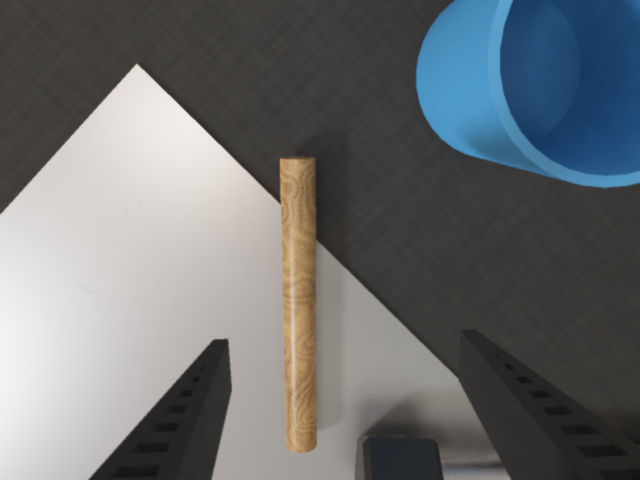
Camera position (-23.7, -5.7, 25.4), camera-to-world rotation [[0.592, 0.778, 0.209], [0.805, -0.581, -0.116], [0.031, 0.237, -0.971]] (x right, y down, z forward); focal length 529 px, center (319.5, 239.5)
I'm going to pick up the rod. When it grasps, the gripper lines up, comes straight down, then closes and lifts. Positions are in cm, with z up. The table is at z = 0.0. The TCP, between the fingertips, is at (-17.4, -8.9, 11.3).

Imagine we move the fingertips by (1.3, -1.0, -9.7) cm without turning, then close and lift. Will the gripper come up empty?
Yes.
